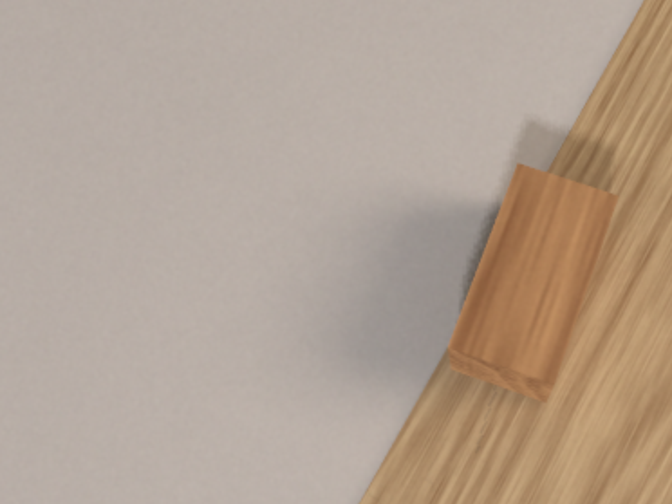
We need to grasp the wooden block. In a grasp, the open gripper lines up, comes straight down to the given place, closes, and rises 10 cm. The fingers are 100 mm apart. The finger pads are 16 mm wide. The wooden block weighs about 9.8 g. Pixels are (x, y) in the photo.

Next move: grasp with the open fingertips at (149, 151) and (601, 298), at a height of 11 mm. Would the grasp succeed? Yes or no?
Yes
